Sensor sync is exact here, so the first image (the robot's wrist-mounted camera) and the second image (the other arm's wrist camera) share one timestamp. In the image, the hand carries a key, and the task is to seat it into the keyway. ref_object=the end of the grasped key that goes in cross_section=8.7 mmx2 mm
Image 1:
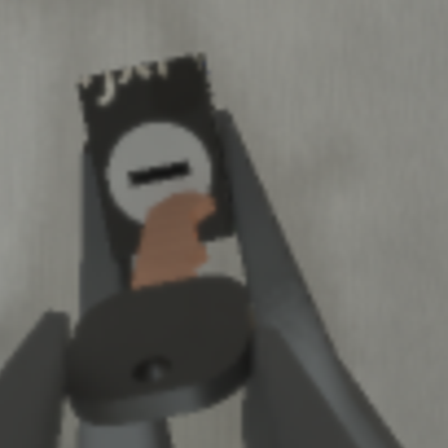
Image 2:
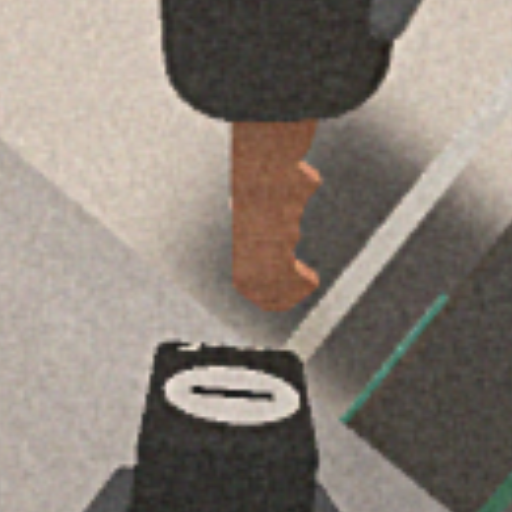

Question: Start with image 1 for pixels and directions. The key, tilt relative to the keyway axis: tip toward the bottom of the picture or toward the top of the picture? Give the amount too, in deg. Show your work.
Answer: Tip at [183, 198]
30 mm back along its center line: [162, 333]
If it were straight, that would be at [173, 236]
The difference has a component of 100.8 px toward the bottom of the picture
At about 9.36 px/mm, that's 100.8 / 9.36 = 10.8 mm
Its back end leans asin(10.8 / 30) = 21° that way, so its tip points toward the top of the picture
Final answer: Up, 21 deg
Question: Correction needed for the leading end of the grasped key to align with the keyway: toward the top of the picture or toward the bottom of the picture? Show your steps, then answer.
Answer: Tip at [183, 198], keyway at [159, 173]
Gap along the axis ≈ 11.4 mm
Pushed straight in, it lands at [186, 188]
Its miss has a component of 14.1 px toward the bottom of the picture
Scale that way ≈ 7.03 px/mm
Offset = 14.1 / 7.03 = 2.0 mm
Final answer: Up
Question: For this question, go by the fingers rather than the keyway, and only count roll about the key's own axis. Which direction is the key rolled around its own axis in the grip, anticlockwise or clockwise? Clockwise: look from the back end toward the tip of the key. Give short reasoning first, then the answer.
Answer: Across its tip, its midline runs from [173, 200] to [192, 196]
Square in the fingers, that would run from [173, 197] to [193, 199]
So it's rolled about 20° anticlockwise
Final answer: Anticlockwise
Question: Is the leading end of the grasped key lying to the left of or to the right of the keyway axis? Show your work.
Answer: Tip at [183, 198], keyway at [159, 173]
Gap along the axis ≈ 11.4 mm
Pushed straight in, it lands at [186, 188]
Its miss has a component of 26.9 px to the right
Scale that way ≈ 7.01 px/mm
Offset = 26.9 / 7.01 = 3.8 mm
Final answer: Right
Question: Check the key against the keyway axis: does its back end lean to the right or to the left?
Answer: Left
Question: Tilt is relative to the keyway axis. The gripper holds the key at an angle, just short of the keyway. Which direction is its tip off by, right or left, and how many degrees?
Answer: Right, 2 degrees
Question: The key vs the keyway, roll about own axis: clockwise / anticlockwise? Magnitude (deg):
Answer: Anticlockwise, 2 deg
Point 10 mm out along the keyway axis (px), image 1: [155, 182]
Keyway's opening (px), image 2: [232, 393]
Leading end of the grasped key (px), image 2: [275, 304]
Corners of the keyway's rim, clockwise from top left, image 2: [191, 386], [273, 393], [273, 401], [190, 394]
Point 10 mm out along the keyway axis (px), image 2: [241, 305]
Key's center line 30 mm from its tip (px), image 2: [277, 34]
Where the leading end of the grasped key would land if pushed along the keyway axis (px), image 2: [264, 406]
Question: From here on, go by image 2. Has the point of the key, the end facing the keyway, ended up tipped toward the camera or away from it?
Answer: Away from it
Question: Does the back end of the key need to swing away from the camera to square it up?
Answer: Yes
